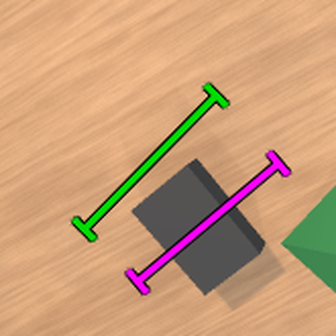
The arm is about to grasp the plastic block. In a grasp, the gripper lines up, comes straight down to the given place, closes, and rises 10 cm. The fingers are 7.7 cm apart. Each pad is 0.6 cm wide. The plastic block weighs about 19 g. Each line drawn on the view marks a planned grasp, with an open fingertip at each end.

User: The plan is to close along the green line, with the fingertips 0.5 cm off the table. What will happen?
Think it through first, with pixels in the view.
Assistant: Open fingertips: (84, 229) and (216, 95)
Way in: clear.
Between the pads: nothing. They close 0.5 cm to the side of it.
Answer: The fingers miss it, and close on air.
